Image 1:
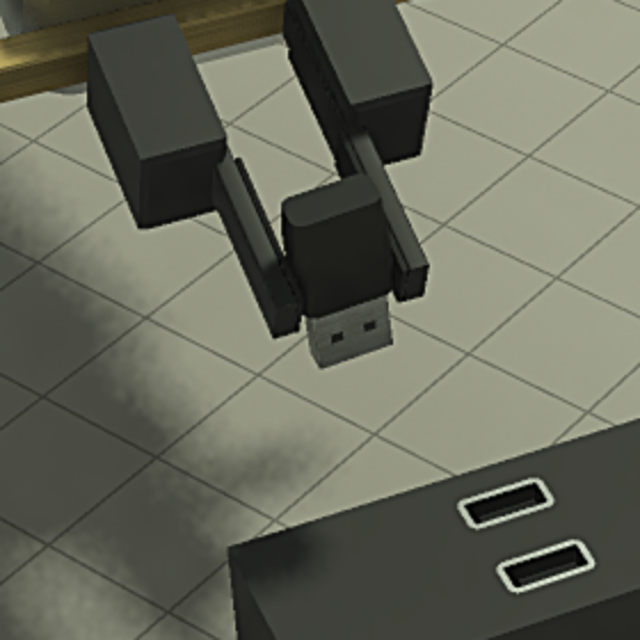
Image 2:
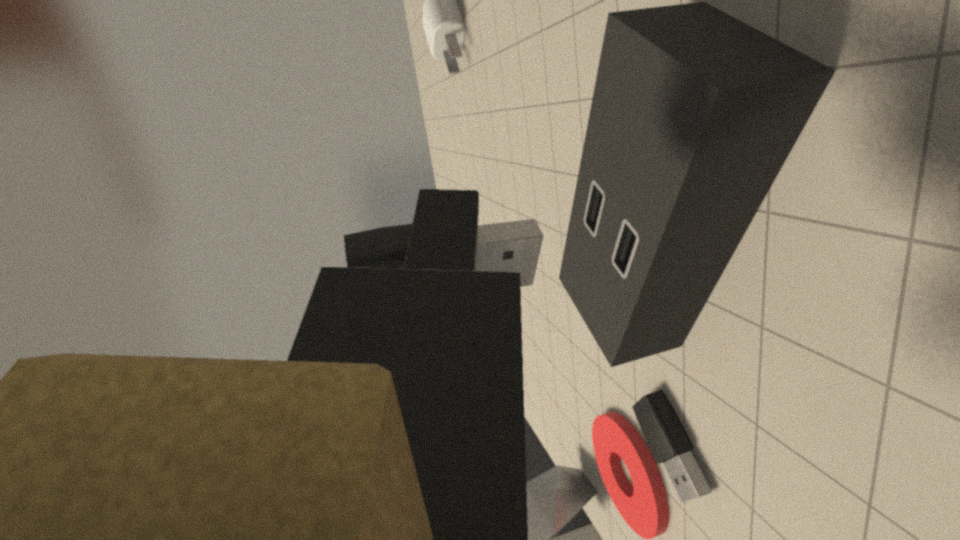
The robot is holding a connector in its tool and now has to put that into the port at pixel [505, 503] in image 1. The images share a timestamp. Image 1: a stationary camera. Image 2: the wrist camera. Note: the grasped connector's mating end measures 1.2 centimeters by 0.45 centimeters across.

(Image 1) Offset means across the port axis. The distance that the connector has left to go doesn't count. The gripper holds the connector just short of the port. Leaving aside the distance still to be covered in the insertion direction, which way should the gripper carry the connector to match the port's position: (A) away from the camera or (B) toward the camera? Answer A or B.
B
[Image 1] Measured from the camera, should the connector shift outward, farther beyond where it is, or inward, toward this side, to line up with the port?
Inward
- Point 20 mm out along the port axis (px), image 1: (503, 409)
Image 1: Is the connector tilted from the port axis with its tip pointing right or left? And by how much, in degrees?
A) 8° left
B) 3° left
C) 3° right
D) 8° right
C
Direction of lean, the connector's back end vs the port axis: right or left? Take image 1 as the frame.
Left
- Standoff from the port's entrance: 29.7 mm
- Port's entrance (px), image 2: (624, 249)
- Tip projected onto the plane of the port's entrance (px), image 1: (361, 490)
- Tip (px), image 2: (533, 253)
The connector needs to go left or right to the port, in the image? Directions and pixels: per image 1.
Right
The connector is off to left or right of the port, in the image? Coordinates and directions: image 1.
Left
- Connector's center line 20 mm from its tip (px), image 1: (338, 253)
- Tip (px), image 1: (351, 348)
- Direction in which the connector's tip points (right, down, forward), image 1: [0.00, 0.70, 0.72]
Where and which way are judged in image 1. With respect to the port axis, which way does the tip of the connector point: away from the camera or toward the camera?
Away
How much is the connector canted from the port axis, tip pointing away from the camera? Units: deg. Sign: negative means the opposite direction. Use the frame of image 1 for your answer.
4
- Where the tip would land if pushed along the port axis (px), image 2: (682, 219)
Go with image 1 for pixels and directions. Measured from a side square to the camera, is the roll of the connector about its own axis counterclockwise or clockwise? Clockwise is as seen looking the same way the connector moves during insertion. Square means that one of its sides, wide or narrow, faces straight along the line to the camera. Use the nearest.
Counterclockwise
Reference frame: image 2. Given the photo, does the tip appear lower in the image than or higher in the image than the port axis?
Higher
